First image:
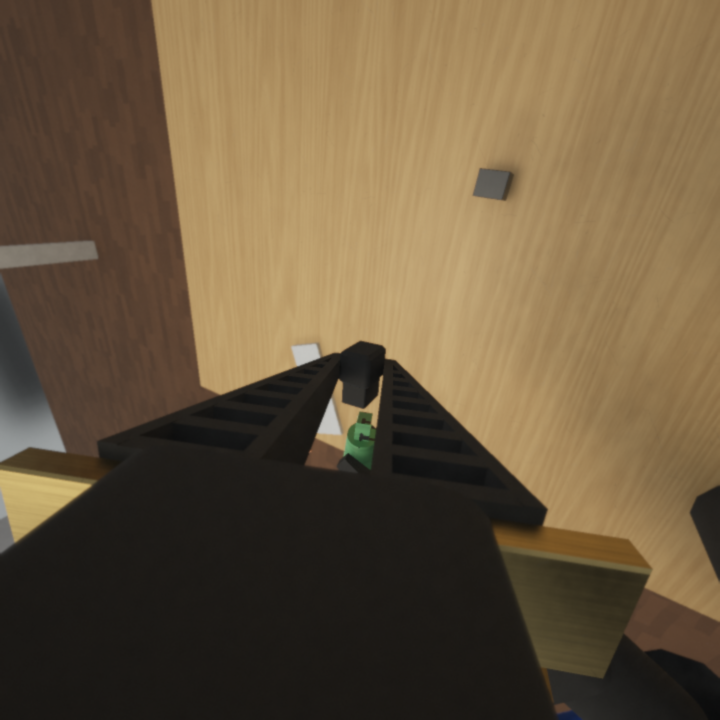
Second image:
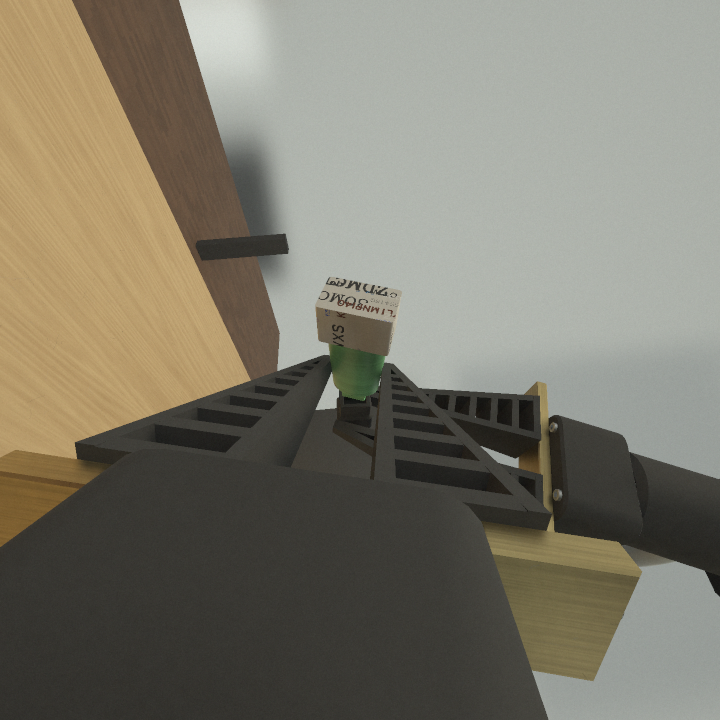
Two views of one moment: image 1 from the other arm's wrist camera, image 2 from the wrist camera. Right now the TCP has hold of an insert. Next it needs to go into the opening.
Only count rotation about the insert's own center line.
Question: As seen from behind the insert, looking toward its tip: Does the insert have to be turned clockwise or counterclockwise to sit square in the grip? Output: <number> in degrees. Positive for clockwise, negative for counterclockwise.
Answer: -6.9
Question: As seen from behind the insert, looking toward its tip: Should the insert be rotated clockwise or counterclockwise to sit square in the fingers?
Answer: counterclockwise
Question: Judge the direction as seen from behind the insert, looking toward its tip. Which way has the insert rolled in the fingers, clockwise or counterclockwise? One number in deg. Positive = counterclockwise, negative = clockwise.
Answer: -6.9
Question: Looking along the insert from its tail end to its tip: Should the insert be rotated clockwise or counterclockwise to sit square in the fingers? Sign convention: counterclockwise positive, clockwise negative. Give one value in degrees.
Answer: 6.9
